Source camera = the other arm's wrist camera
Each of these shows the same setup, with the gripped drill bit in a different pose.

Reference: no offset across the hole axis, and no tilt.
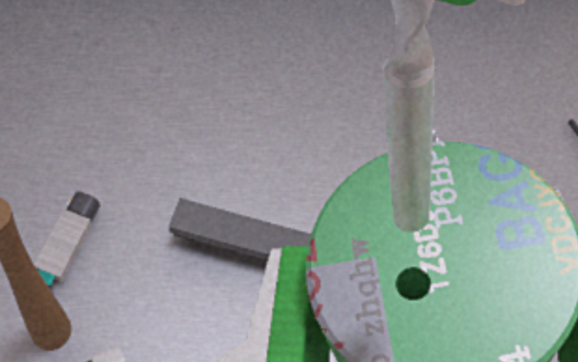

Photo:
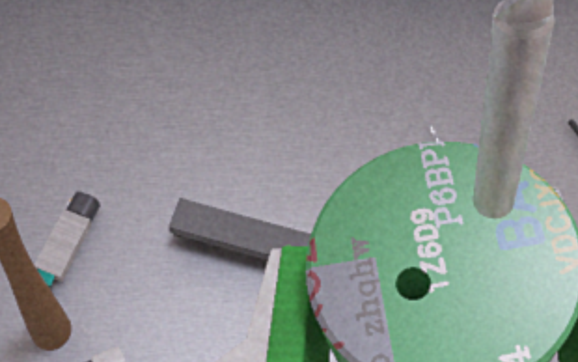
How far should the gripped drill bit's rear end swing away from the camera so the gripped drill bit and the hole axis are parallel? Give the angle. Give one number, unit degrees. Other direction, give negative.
0

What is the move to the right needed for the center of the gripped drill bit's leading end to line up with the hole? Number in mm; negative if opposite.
-9

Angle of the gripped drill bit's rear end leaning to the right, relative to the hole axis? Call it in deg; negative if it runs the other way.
-1

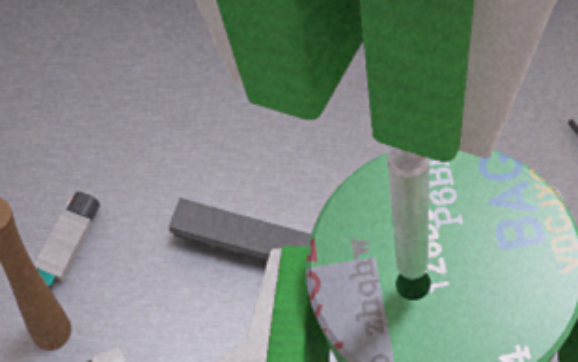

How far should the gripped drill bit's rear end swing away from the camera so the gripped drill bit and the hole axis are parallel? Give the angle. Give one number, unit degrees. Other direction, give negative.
0

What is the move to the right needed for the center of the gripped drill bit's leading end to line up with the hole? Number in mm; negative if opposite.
0

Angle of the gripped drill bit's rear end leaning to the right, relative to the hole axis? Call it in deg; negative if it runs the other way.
0

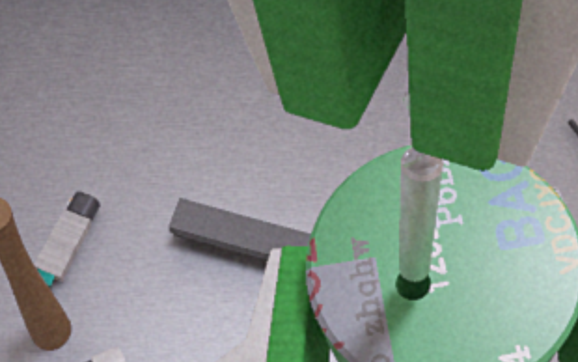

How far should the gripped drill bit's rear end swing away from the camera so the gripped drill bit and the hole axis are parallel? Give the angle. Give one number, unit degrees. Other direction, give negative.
0

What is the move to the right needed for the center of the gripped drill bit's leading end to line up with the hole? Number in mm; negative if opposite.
0

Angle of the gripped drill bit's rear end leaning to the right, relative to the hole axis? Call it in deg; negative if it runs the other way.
2
